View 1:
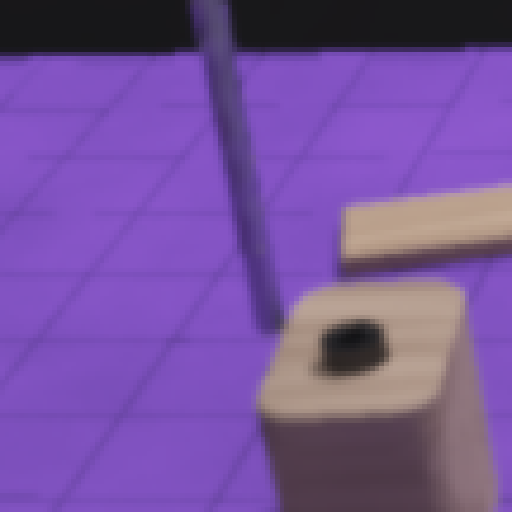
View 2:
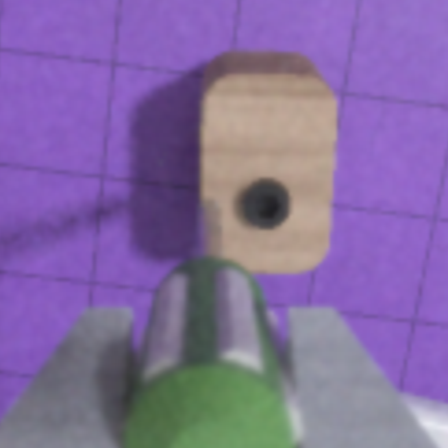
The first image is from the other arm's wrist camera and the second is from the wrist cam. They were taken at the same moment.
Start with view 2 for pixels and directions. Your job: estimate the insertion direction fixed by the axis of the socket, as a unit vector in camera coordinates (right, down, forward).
[0.00, -0.34, 0.94]
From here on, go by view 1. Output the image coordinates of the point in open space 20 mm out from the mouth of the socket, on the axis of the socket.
(319, 179)
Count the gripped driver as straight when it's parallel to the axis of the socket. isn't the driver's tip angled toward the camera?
yes
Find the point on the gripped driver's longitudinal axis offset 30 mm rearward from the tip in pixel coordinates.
(223, 79)
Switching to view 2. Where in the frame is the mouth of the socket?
(266, 206)
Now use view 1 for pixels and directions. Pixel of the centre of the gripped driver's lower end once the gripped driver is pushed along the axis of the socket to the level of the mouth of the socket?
(273, 340)
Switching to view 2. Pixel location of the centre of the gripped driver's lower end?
(208, 207)
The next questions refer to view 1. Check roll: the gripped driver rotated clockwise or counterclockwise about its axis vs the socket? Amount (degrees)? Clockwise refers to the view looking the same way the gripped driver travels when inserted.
Can't tell exactly from this view: somewhere between 18 degrees clockwise and 20 degrees counterclockwise. I'd look again from closer, or from another side.
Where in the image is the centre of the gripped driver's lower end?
(271, 330)
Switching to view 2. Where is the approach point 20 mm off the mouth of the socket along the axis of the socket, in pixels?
(273, 243)
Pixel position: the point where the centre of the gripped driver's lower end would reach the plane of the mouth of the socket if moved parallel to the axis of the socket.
(208, 204)
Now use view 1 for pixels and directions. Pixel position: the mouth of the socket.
(351, 336)
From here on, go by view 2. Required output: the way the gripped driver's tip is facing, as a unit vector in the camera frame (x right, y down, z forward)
[0.00, -0.24, 0.97]
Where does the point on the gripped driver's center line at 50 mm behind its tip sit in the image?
(208, 278)
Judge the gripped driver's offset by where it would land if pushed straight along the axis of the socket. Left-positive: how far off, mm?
9.1 mm
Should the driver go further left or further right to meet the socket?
right
